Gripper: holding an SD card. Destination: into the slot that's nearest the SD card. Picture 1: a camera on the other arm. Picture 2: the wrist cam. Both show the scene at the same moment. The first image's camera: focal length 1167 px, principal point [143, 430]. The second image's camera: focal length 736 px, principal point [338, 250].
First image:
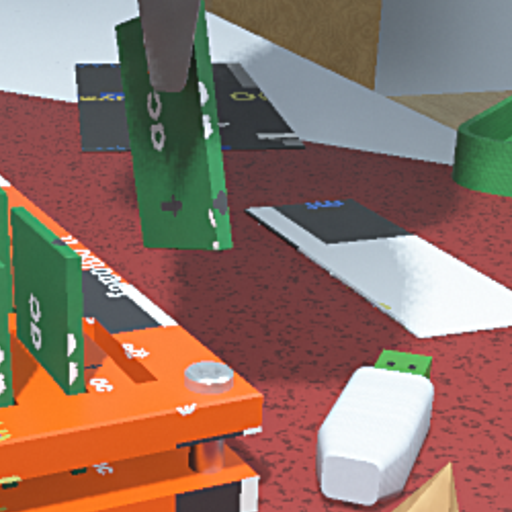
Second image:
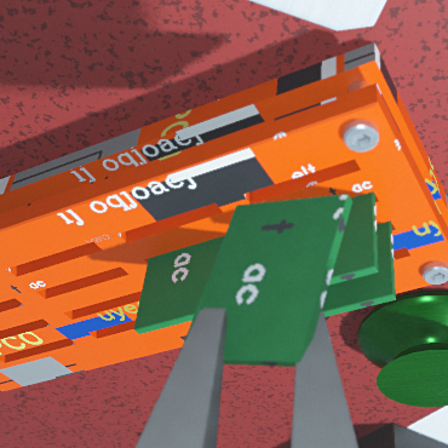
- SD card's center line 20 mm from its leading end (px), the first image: [167, 102]
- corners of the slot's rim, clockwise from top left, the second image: [243, 194], [354, 159], [361, 170], [251, 204]
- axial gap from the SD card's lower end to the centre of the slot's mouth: 15 mm
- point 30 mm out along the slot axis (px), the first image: [111, 143]
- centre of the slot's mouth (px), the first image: [113, 348]
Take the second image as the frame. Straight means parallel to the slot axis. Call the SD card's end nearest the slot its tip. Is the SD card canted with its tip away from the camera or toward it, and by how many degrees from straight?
Tip toward the camera, 9°
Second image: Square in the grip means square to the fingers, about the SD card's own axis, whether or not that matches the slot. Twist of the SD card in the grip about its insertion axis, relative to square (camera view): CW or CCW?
CCW
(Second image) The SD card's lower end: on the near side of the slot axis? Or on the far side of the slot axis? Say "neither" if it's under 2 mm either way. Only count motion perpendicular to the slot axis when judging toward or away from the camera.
near side
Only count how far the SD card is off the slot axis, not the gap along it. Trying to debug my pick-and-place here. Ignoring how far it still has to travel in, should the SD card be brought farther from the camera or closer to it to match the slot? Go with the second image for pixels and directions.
Farther
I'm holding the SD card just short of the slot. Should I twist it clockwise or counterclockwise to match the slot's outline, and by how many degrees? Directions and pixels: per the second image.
Clockwise, 2 degrees.
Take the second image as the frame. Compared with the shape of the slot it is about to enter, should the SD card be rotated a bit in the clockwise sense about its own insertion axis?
Yes
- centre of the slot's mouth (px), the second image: [301, 182]
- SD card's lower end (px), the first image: [185, 248]
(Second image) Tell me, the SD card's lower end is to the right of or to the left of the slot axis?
left
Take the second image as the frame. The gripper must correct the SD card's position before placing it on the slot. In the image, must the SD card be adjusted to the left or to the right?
To the right
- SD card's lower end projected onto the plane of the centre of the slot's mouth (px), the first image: [183, 347]
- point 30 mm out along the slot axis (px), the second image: [295, 302]
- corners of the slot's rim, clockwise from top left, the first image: [73, 320], [93, 317], [158, 380], [136, 384]
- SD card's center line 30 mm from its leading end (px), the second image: [242, 351]
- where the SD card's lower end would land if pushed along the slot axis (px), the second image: [295, 145]
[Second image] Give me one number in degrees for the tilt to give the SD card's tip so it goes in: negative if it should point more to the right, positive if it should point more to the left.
+13°
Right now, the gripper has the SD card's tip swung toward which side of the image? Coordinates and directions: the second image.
Right
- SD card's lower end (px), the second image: [292, 202]
